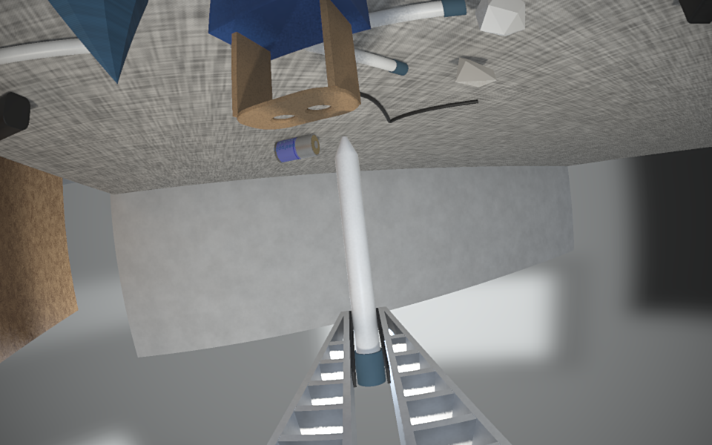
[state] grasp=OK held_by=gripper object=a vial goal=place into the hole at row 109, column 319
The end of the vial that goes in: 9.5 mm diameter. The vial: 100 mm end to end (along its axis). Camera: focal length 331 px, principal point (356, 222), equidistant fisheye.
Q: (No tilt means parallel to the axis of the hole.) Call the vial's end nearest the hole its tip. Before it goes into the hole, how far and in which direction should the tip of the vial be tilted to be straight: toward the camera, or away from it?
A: 9° toward the camera

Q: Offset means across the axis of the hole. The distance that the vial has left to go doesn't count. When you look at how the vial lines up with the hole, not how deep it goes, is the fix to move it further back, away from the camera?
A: Yes

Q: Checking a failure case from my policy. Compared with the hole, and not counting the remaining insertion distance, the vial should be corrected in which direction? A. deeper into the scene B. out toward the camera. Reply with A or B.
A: A

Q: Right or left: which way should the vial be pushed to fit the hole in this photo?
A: It should be pushed to the left.

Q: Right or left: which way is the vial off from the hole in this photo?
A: It's off to the right.

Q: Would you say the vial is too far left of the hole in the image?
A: No
